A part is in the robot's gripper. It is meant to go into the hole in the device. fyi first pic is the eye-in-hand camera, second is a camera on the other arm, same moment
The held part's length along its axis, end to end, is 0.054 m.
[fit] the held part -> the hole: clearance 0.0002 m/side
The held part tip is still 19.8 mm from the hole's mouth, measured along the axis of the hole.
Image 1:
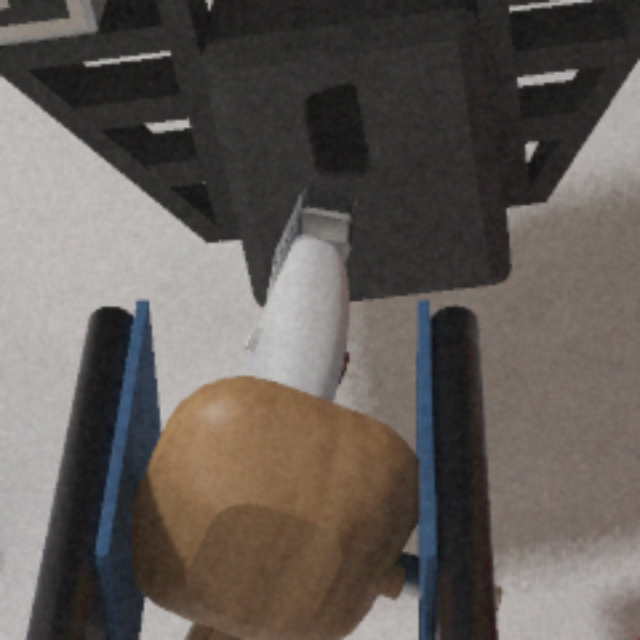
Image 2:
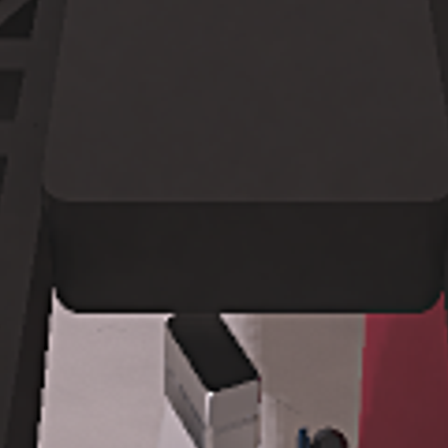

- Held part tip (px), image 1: (313, 229)
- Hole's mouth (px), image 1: (338, 133)
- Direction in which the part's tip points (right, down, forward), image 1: [0.04, -0.52, 0.85]
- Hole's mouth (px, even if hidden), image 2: (228, 206)
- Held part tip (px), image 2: (209, 345)
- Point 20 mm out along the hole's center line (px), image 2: (229, 344)
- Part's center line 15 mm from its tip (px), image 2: (207, 443)
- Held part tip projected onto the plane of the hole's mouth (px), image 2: (206, 208)
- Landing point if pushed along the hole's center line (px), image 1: (320, 133)

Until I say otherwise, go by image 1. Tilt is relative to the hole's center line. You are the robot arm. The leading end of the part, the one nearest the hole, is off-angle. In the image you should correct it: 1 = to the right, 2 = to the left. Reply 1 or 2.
2

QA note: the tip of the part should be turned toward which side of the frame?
Left

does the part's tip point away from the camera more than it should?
yes

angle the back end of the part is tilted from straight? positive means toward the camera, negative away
+3°

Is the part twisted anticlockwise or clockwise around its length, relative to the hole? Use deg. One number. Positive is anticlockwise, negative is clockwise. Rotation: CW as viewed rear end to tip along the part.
-31

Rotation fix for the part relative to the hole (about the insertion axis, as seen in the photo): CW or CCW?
CCW
